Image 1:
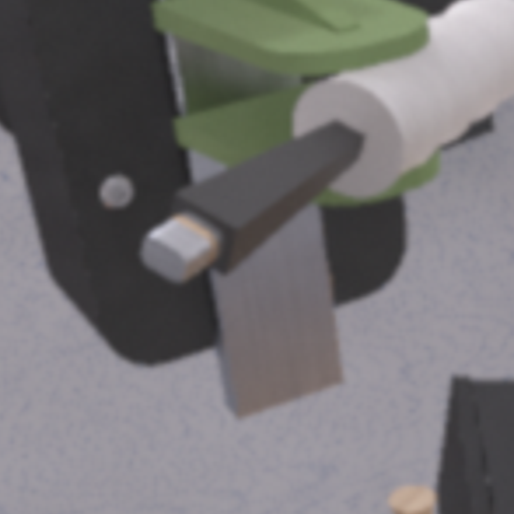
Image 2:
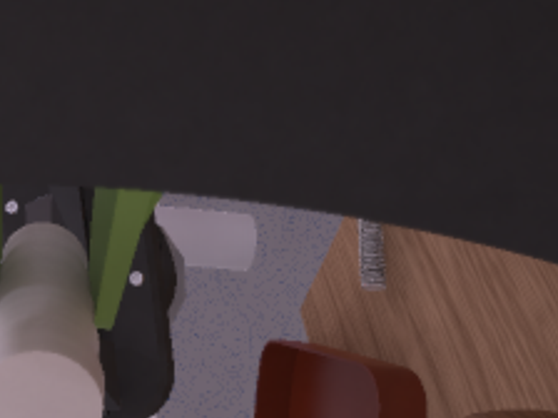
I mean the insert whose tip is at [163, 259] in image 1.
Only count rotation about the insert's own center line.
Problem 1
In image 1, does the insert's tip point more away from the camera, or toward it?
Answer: toward
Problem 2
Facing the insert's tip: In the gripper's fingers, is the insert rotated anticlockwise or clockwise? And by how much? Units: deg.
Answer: clockwise, 24.9°
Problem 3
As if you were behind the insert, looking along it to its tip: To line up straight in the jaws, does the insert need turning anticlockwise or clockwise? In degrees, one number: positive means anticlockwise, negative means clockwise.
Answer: -24.9
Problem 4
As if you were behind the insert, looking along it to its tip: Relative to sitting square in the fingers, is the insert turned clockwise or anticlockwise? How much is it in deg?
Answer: anticlockwise, 24.9°
